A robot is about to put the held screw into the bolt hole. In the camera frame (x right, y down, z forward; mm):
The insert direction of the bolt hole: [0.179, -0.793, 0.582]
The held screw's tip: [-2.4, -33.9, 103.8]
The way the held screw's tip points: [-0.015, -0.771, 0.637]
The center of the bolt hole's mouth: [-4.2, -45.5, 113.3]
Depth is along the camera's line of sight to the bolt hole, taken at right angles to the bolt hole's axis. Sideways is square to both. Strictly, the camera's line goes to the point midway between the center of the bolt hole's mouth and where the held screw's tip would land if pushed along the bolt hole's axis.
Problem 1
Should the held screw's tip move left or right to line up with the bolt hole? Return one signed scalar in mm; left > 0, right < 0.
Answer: 3.9
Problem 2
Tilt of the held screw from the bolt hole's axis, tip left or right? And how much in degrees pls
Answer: 10 degrees left
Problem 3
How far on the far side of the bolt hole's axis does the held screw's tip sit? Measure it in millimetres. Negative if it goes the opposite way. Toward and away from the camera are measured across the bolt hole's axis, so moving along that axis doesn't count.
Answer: -2.1
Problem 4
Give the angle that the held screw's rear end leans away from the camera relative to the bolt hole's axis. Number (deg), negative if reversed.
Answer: -7
